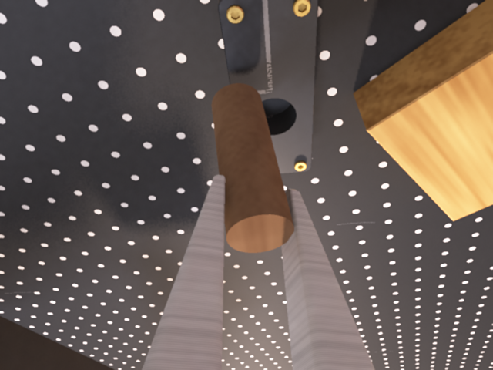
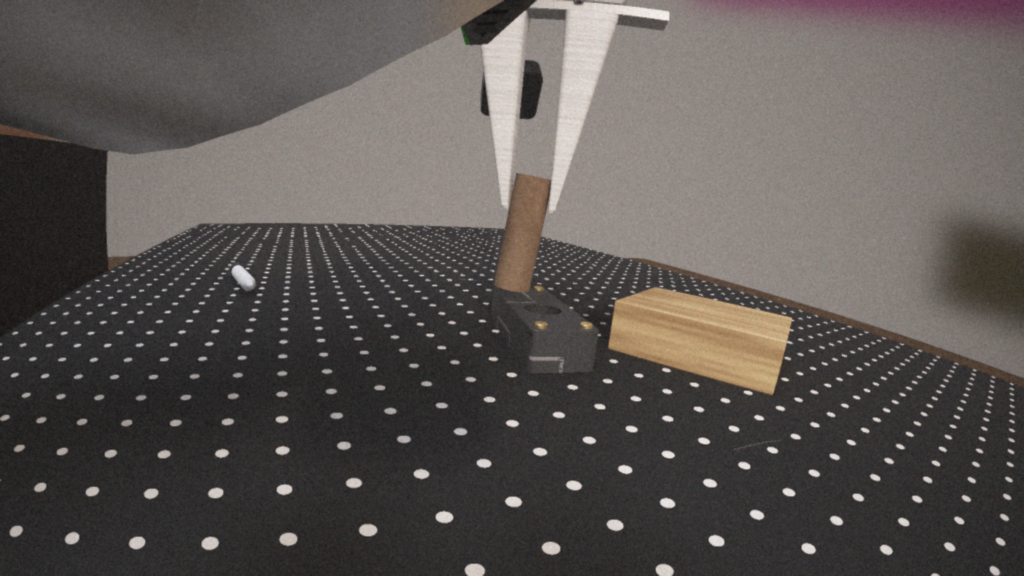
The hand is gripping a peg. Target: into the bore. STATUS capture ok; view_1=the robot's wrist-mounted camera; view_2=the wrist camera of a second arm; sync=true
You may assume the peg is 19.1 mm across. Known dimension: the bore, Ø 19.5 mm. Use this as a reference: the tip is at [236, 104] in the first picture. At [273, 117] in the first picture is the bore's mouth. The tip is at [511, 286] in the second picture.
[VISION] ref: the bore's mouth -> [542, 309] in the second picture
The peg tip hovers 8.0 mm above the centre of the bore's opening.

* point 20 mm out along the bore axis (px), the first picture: [276, 150]
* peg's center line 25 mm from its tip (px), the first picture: [245, 150]
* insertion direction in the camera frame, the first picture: [-0.02, -0.75, 0.67]
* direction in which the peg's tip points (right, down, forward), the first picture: [-0.13, -0.76, 0.64]
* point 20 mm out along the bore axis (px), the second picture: [547, 270]
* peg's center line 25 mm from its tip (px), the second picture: [521, 240]
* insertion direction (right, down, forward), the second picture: [-0.09, 0.97, 0.21]
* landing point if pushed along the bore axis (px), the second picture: [510, 301]
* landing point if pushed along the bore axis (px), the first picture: [236, 92]
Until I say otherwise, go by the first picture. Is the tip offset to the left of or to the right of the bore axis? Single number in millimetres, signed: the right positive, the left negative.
-14.3
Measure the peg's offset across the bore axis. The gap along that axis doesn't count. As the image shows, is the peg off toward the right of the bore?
No
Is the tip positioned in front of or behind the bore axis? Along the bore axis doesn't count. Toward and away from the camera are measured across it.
in front
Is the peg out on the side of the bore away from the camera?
No
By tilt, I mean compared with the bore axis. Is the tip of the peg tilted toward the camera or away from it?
toward
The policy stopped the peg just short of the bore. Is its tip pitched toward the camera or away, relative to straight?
Its tip is pitched toward the camera.
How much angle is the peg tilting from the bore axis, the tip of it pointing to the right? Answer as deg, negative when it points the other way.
-6
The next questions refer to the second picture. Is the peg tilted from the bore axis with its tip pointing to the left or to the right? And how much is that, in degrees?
6° left
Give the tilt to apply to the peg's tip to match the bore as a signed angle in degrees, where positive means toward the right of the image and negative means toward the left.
+6°
